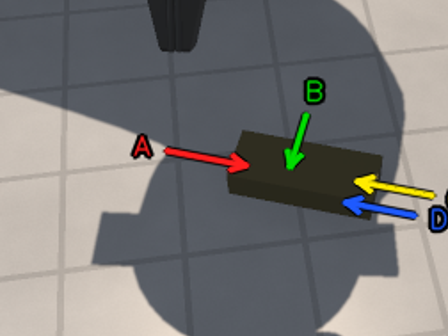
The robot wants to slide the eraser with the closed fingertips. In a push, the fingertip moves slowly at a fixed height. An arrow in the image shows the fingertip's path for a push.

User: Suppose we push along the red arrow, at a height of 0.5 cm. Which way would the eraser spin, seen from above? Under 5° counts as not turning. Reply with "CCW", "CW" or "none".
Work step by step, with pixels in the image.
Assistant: The push goes from [167, 150] to [245, 165].
In the image, it goes mostly right.
The center of mass is at [305, 174].
The push's line passes through the center of mass.
Pushing right, through the center of mass, slides it with almost no turn.
Answer: none
